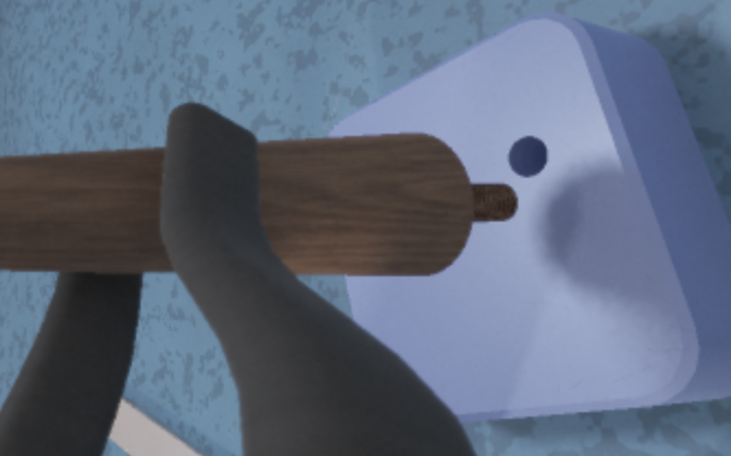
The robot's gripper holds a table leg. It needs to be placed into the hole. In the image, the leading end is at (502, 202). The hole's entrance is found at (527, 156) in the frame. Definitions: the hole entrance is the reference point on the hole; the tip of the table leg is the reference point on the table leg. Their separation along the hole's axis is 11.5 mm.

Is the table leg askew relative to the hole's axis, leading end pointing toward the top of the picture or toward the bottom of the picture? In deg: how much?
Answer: Up, 5.5°

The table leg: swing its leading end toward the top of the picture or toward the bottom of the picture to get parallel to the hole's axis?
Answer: Down

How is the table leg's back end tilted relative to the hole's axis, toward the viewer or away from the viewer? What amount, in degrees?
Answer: Away, 5.0°

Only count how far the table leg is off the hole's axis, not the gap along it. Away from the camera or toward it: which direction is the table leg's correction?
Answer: Away from the camera.

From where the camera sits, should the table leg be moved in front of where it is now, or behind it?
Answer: behind

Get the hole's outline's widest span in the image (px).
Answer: 42 px

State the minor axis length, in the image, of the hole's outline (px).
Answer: 39 px

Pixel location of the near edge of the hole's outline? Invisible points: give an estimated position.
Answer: (547, 158)

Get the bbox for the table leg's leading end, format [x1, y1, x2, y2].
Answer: [486, 183, 519, 221]

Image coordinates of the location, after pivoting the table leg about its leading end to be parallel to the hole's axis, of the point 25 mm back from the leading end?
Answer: (417, 193)

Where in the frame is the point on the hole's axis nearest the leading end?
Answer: (493, 151)

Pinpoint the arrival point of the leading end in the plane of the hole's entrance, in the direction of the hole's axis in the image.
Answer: (537, 205)

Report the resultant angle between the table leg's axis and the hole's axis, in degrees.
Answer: 7.4°
